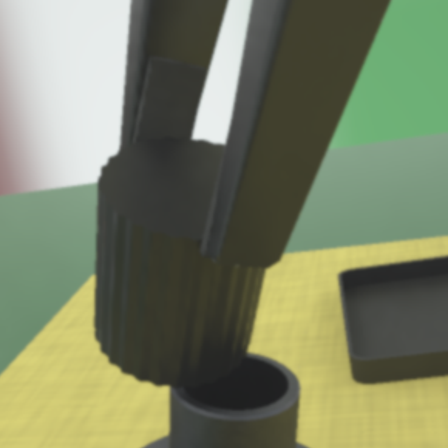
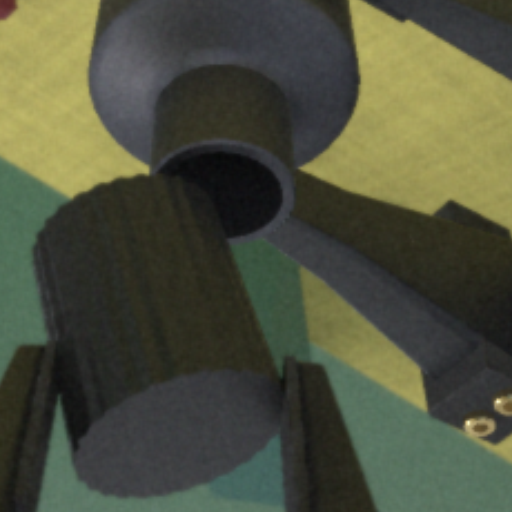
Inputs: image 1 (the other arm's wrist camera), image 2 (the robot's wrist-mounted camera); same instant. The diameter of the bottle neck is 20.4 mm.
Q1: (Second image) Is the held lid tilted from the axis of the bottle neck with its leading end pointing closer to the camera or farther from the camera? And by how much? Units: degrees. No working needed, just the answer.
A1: Closer, 3°
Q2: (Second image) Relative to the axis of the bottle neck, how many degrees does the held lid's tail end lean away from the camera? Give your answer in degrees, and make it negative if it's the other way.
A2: 3
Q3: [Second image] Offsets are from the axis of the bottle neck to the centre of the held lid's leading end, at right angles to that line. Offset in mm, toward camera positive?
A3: -5.0 mm
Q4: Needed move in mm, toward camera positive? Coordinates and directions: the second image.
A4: 5.0 mm
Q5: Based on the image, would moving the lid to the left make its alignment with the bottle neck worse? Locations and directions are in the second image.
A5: Yes
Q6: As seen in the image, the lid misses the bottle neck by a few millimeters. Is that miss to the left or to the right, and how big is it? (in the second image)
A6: To the left, 12.7 mm
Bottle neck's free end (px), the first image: (235, 380)
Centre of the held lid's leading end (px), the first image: (173, 327)
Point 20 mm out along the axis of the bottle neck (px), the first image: (240, 260)
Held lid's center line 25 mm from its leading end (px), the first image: (188, 203)
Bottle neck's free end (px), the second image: (221, 196)
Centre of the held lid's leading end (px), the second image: (125, 239)
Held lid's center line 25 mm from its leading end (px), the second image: (174, 409)
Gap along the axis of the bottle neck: 4.3 mm
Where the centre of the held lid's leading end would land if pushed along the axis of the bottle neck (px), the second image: (128, 215)
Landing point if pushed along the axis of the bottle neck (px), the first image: (173, 351)
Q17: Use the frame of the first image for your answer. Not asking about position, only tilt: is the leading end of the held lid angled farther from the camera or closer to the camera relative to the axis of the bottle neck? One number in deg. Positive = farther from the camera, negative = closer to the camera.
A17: 18
